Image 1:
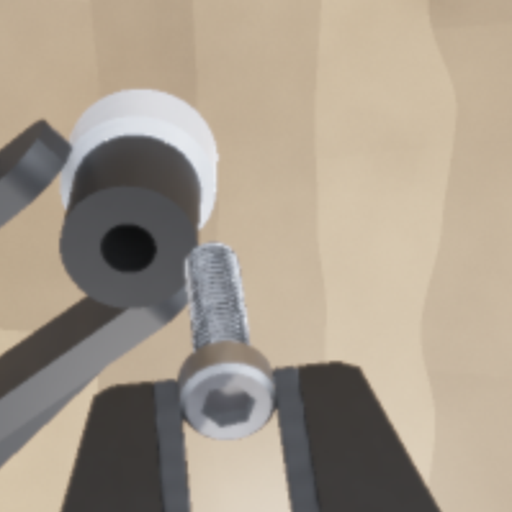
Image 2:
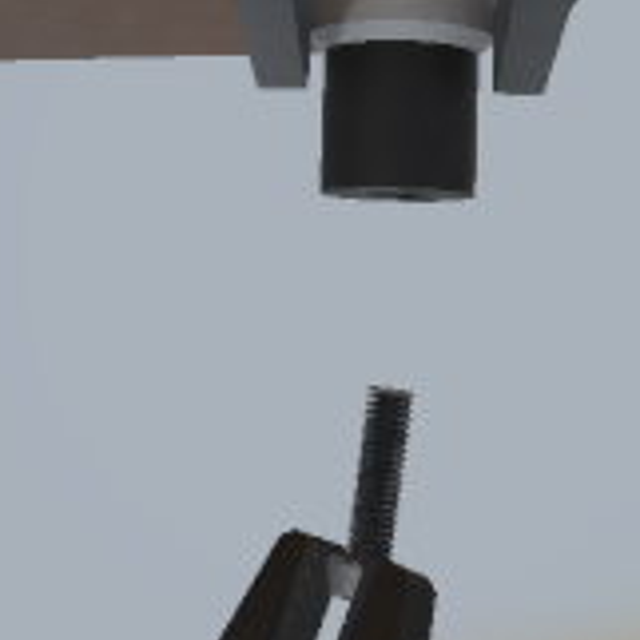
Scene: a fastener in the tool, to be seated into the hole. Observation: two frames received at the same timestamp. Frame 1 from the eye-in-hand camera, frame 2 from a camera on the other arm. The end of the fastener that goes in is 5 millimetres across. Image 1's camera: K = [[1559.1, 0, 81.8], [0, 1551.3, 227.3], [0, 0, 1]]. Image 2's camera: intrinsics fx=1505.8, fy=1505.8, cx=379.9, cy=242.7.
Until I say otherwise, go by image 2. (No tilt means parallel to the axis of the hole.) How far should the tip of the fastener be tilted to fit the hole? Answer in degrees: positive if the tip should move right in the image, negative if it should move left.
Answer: -6°
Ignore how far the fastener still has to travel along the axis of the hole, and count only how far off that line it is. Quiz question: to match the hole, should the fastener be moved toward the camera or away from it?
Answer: Toward it
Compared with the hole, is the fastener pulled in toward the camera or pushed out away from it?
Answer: Pushed out
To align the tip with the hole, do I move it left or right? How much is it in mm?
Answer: 0 mm
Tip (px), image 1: (211, 263)
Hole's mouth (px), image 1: (128, 248)
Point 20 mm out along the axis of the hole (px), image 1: (113, 349)
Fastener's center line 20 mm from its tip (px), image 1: (227, 398)
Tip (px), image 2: (391, 389)
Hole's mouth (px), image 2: (397, 195)
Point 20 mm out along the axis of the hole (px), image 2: (392, 410)
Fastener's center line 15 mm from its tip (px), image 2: (370, 537)
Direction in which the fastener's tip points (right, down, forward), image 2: [0.14, -0.99, 0.05]
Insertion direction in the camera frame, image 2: [0.03, -1.00, 0.06]
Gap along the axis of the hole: 19 mm
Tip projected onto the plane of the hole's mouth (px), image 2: (396, 205)
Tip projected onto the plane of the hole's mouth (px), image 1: (215, 176)
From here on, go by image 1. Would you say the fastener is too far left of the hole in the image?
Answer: No
